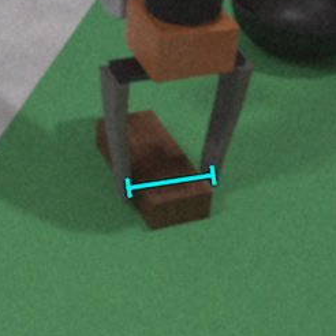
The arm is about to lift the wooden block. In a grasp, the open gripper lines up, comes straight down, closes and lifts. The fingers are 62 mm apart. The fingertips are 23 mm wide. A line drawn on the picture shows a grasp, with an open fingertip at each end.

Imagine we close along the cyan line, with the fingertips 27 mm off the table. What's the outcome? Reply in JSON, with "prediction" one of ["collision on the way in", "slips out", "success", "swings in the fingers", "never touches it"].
{"prediction": "never touches it"}
